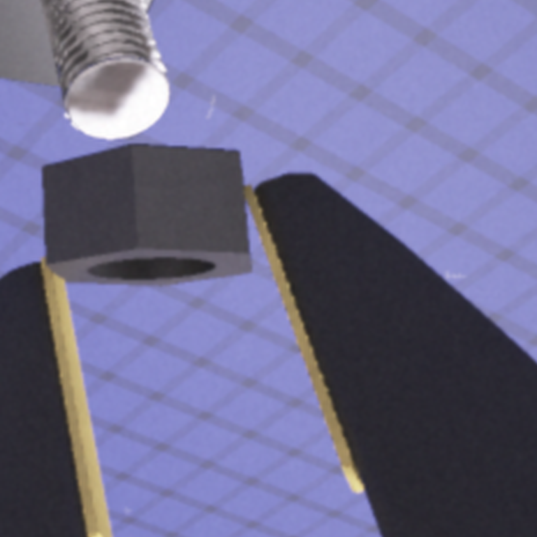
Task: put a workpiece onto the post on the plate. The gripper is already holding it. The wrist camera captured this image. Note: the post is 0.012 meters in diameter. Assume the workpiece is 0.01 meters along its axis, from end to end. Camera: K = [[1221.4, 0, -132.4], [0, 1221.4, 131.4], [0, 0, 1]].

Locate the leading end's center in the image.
(144, 170)

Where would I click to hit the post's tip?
(117, 100)

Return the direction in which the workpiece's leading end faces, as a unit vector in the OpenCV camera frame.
[0.00, -0.96, 0.29]

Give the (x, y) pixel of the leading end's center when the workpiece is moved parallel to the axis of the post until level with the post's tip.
(122, 93)

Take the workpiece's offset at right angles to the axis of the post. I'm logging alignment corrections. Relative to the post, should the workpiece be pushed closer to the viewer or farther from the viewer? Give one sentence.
It should be pushed farther from the viewer.

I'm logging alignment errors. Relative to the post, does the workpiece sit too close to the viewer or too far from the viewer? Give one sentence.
It sits too close to the viewer.

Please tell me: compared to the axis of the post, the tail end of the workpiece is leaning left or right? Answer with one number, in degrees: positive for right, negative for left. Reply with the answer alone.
-11.0

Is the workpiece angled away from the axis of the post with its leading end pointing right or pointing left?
right

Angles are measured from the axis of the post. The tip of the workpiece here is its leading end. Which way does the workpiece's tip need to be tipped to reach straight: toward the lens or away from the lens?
Away from the lens, by 29.9°.

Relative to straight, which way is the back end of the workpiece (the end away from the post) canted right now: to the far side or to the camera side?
Far side

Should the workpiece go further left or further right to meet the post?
left
